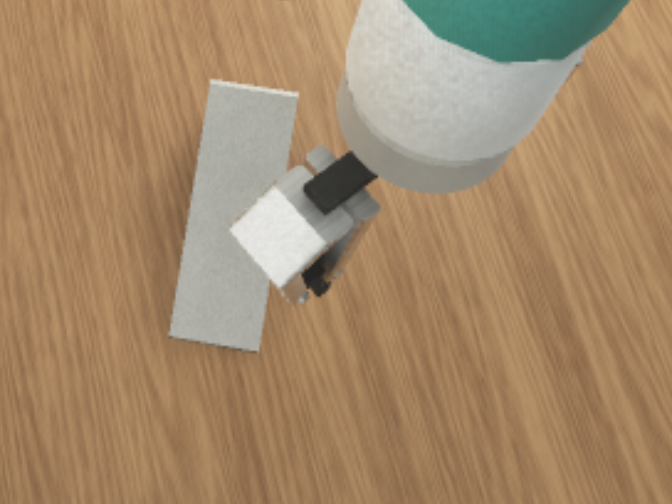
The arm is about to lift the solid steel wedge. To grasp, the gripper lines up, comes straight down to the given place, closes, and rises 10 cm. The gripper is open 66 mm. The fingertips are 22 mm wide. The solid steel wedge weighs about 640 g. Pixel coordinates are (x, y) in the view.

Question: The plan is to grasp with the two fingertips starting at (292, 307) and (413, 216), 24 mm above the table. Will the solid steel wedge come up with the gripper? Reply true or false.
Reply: false
